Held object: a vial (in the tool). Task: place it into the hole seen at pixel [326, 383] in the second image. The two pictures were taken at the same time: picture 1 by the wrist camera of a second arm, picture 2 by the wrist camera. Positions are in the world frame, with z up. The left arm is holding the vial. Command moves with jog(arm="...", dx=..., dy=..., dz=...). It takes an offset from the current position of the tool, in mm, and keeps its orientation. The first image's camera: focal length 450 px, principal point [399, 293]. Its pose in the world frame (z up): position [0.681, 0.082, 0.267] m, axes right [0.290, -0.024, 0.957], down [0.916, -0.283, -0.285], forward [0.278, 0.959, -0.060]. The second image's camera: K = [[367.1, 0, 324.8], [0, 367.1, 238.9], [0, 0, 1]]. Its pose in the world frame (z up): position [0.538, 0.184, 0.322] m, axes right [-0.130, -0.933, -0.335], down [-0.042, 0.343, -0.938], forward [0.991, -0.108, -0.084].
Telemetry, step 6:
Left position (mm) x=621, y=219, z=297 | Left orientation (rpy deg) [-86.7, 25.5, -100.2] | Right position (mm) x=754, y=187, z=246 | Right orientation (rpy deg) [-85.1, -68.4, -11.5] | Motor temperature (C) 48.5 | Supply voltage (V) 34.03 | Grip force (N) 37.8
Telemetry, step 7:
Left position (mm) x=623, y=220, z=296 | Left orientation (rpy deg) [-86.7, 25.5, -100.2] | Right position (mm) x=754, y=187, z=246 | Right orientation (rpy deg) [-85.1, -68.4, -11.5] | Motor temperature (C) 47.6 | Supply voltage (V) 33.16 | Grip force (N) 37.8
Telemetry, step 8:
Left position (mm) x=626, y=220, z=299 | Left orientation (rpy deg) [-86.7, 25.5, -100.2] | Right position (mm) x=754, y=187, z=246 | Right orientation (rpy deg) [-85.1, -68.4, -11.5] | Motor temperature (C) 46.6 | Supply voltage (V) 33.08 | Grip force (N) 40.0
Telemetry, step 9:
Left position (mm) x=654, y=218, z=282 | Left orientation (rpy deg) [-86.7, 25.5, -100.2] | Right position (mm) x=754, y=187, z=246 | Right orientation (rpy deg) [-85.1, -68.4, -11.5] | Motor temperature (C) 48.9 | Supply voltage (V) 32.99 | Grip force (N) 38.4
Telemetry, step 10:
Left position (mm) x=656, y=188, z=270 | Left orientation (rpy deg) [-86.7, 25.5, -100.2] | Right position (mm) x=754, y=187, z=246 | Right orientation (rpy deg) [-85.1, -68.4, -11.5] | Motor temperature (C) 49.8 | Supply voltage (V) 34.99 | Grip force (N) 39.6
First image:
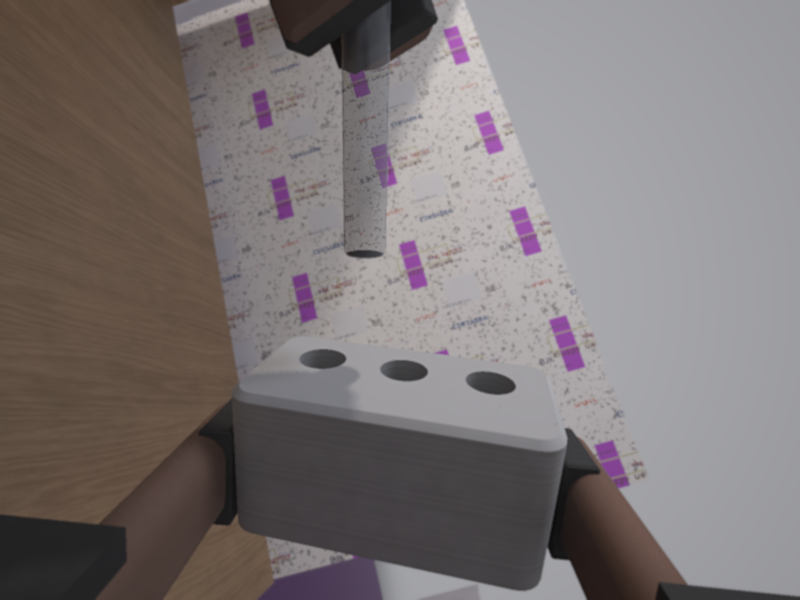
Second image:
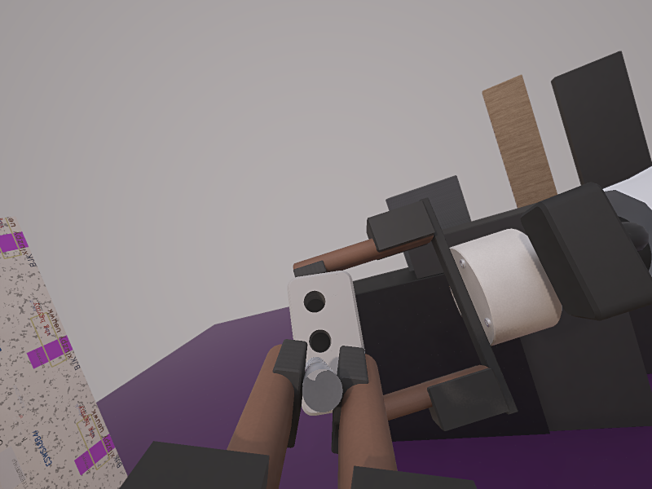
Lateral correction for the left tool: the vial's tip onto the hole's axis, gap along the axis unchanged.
jog(arm="left", dx=-3, dy=-2, dz=-9)
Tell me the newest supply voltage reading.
34.99 V
